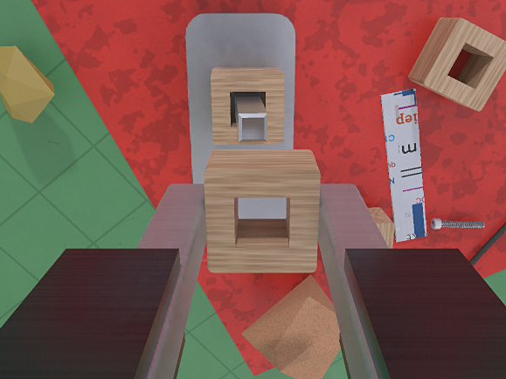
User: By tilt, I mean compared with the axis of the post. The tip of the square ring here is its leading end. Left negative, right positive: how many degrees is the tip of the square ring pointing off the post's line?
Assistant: 4°

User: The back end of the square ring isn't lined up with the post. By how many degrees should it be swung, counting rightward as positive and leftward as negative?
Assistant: +4°

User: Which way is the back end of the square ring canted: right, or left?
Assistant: It's canted left.

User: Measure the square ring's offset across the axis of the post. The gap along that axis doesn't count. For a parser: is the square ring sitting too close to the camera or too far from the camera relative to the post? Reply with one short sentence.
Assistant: It is too far from the camera.

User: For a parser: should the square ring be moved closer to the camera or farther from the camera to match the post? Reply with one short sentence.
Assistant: It should be moved closer to the camera.

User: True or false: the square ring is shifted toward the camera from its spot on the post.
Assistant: False
